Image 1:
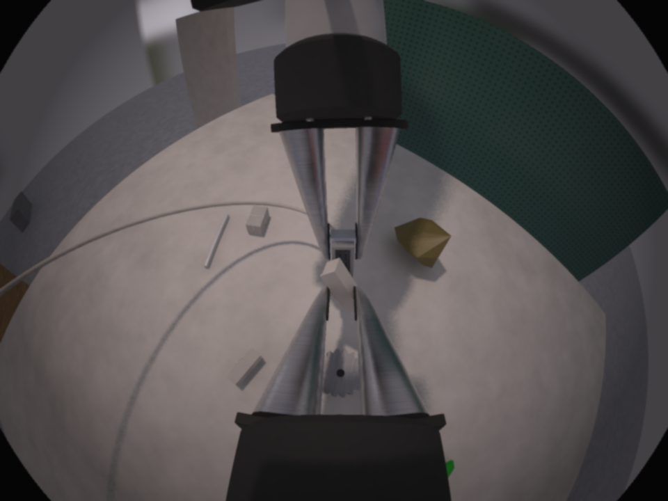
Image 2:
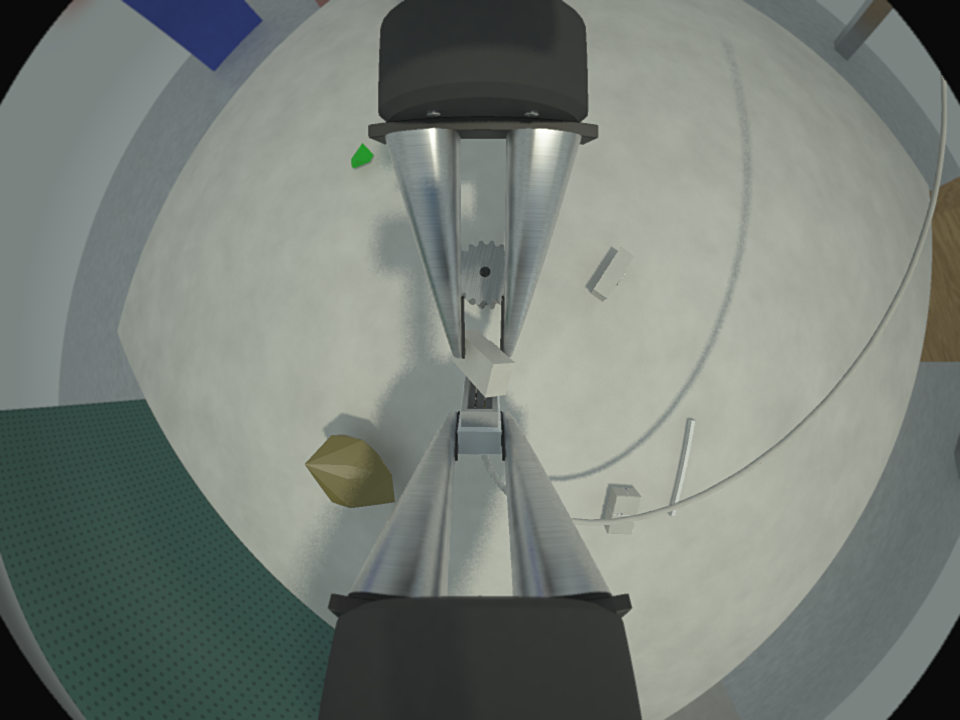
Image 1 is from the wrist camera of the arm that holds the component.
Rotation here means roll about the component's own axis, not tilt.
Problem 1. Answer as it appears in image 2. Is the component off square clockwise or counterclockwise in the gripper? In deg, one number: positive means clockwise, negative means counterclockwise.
-29
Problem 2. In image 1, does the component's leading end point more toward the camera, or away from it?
away
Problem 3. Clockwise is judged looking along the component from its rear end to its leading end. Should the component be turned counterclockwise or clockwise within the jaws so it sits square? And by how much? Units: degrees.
29° clockwise
